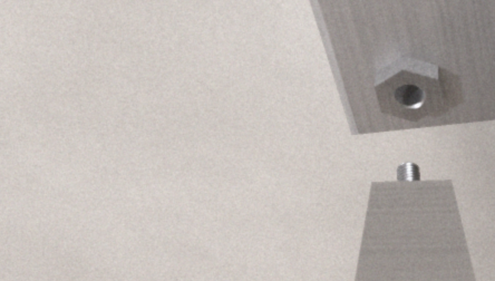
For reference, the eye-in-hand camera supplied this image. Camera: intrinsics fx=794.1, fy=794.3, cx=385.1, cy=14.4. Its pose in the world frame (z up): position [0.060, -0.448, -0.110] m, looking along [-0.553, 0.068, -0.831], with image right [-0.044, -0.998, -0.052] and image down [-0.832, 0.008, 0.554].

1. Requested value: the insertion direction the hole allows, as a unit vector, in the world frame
[0.08, 0.01, -1.00]
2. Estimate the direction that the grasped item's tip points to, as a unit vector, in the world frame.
[0.01, 0.06, -1.00]
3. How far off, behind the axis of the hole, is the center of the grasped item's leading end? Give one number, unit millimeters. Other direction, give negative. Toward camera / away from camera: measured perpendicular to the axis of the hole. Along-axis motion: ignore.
10
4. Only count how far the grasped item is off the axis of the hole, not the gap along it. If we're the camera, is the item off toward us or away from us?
away from us
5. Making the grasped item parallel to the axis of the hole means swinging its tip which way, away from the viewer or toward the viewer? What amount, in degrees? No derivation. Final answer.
toward, 4°
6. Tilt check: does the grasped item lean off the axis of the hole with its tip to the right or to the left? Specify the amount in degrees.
left, 3°
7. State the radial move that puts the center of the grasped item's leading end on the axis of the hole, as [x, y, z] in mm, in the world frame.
[9.7, -0.4, 0.8]
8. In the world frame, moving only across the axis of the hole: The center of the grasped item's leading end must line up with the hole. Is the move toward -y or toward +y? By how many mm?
0 mm
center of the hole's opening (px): (409, 96)
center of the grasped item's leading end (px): (408, 169)
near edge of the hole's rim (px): (409, 85)
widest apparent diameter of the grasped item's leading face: 24 px
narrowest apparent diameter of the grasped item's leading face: 17 px
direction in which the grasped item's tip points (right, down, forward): [-0.01, -0.56, 0.83]
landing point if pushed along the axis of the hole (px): (408, 137)
